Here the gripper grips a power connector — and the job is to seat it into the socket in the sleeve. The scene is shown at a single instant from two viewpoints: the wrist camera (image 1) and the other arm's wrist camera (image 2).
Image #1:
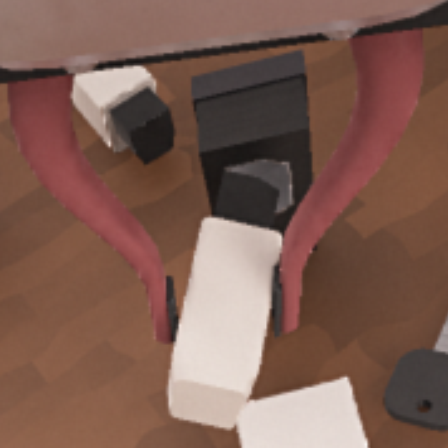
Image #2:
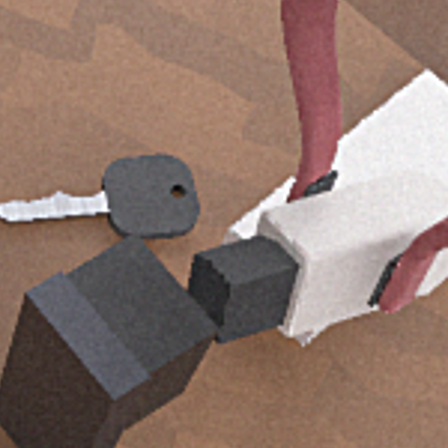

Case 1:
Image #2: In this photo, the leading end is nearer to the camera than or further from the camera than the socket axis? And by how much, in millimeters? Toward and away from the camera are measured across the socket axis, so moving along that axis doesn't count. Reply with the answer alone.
5.5 mm nearer
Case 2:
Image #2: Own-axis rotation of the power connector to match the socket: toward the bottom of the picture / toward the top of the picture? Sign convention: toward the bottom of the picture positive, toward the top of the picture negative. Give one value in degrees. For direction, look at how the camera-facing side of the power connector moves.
18
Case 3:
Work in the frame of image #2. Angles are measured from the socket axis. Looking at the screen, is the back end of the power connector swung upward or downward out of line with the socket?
downward
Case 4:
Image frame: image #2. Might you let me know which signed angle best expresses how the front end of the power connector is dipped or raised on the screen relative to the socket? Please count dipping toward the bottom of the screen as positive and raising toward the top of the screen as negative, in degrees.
-14°
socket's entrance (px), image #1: (260, 191)
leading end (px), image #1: (247, 200)
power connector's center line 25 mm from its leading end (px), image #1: (229, 288)
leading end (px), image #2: (206, 295)
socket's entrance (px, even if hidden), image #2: (159, 315)
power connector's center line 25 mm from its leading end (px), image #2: (313, 262)
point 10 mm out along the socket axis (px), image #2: (197, 291)
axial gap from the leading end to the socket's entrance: 7.9 mm
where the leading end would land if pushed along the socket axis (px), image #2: (175, 314)
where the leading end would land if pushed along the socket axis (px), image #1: (245, 177)
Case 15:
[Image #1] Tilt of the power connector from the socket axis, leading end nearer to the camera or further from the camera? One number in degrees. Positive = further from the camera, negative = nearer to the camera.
-5
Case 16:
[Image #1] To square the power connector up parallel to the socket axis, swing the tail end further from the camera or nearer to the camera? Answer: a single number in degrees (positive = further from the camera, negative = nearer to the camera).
-5
